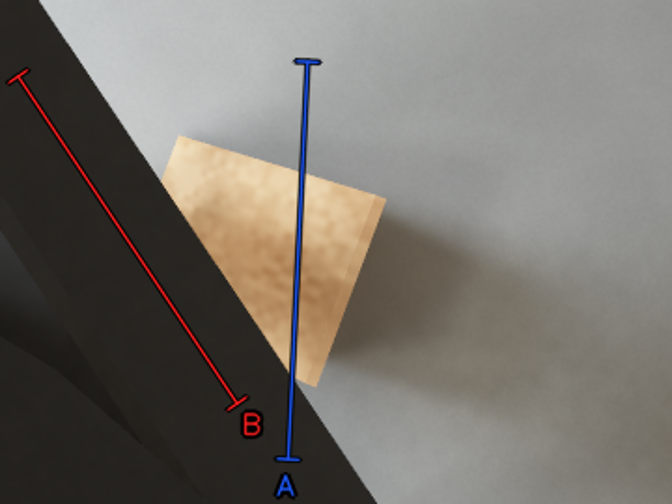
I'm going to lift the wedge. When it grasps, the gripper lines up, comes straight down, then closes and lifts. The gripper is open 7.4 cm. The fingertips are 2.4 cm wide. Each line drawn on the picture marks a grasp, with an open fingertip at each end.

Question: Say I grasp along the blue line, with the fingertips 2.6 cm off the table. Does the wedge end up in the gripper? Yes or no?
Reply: Yes
